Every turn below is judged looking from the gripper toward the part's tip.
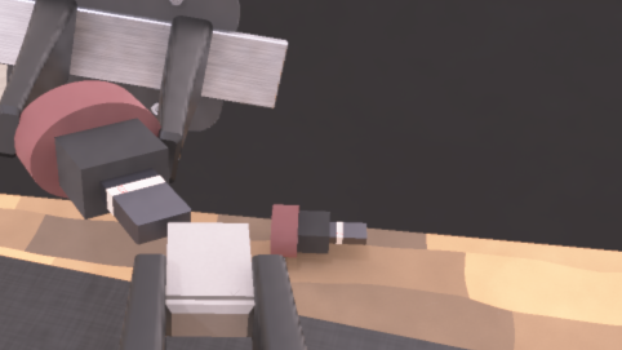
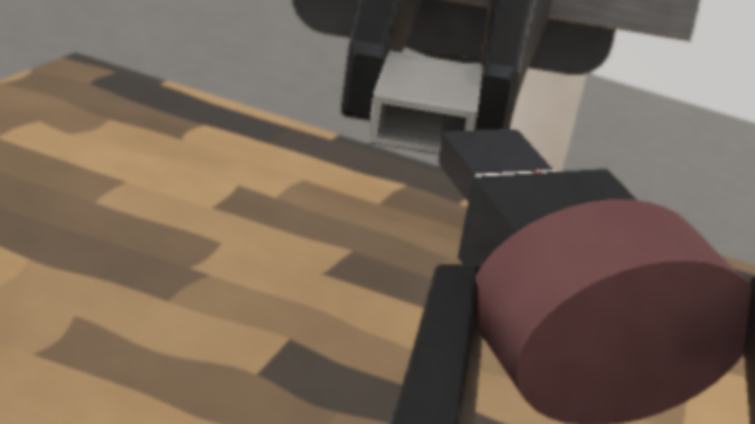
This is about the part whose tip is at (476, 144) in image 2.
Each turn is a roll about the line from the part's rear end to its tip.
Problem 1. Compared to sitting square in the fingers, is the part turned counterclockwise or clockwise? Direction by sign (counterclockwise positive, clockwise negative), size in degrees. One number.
-11.6
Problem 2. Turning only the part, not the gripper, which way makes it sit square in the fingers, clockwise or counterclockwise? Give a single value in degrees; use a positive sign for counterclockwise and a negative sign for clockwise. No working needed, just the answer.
11.6
